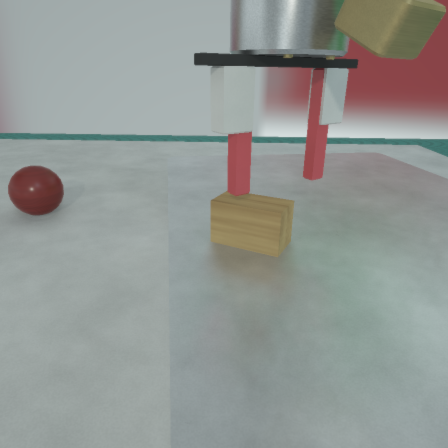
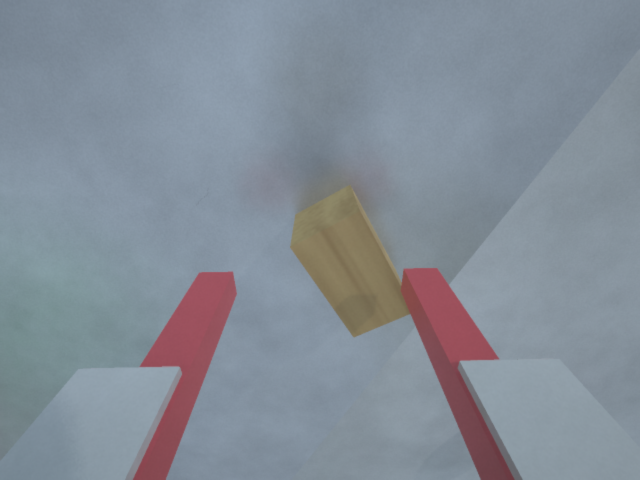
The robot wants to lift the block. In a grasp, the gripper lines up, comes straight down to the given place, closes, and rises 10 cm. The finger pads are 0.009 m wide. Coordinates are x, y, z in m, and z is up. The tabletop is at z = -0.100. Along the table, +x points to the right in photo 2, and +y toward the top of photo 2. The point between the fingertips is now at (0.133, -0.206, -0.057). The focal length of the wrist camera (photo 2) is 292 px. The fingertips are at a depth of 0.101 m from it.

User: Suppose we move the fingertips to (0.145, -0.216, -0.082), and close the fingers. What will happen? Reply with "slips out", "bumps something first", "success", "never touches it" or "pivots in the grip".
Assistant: success

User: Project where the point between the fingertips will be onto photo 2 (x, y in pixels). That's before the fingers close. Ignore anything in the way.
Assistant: (346, 266)

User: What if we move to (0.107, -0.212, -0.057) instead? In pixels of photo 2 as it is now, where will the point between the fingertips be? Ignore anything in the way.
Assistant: (244, 295)

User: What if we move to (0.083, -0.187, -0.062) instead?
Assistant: (166, 225)

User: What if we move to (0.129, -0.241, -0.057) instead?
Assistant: (309, 351)

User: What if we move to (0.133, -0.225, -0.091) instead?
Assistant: (318, 271)

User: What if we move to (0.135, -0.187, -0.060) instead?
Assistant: (323, 225)

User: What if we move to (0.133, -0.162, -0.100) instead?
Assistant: (317, 129)

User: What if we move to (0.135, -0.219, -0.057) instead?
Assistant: (324, 310)
